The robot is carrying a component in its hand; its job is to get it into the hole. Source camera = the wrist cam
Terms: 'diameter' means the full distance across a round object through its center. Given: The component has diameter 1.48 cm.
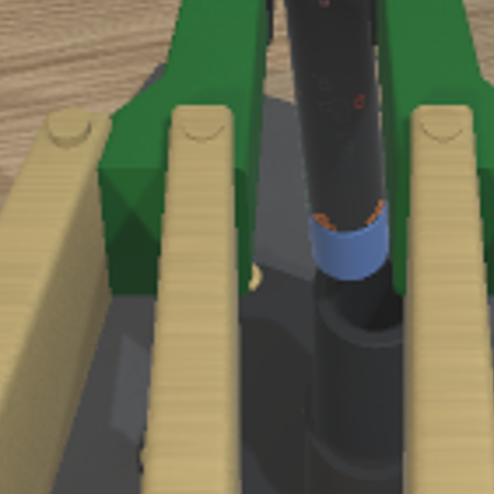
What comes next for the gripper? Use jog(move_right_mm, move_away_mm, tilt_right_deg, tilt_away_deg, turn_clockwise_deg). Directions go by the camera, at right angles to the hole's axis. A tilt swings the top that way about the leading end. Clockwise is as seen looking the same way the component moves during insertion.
jog(4.5, 0.1, 4, 2, 0)
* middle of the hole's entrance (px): (373, 287)
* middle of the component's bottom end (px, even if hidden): (350, 247)
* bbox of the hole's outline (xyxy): [333, 251, 413, 325]
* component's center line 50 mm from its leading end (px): (332, 45)
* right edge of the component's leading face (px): (384, 247)
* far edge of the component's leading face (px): (351, 218)
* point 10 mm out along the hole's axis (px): (374, 249)
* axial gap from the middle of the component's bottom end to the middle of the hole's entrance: 10.4 mm
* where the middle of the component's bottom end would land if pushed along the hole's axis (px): (350, 286)
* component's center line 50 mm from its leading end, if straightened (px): (353, 39)
